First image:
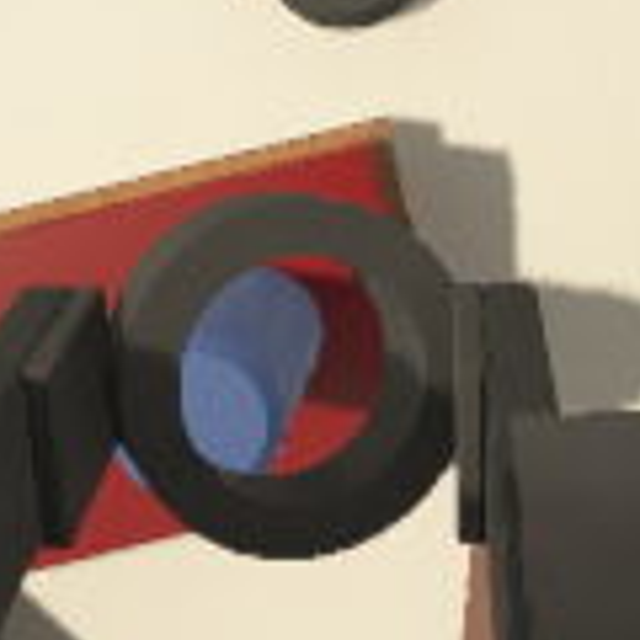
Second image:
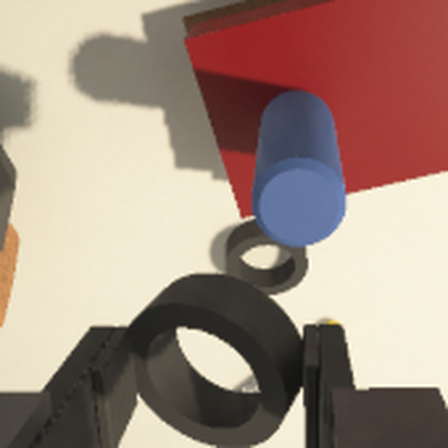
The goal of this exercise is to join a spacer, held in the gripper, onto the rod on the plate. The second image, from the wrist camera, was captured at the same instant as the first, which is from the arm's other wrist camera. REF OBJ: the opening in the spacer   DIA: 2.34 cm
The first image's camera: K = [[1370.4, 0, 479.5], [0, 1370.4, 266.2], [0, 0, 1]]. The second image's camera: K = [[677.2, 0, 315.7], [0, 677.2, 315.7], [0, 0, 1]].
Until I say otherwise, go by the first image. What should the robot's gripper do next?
Swing the spacer's rear end 21° left, pivoting on its leading end. Move the spacer 14 mm left and 15 mm down in the image. Then slide it straight on.
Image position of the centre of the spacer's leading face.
[275, 360]
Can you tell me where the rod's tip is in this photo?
[193, 423]
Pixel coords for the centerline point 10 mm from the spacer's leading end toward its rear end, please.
[302, 378]
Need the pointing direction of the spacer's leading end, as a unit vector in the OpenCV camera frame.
[-0.39, -0.11, 0.91]
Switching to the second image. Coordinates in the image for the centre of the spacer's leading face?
[228, 345]
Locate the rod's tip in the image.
[299, 207]
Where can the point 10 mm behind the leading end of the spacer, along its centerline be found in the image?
[205, 375]
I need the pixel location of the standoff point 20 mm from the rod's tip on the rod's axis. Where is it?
[299, 246]
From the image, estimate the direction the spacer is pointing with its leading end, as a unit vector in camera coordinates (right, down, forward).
[0.34, -0.53, 0.78]
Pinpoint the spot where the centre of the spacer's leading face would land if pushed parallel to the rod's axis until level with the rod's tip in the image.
[239, 266]
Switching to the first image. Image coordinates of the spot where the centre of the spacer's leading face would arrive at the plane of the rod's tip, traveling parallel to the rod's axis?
[306, 302]
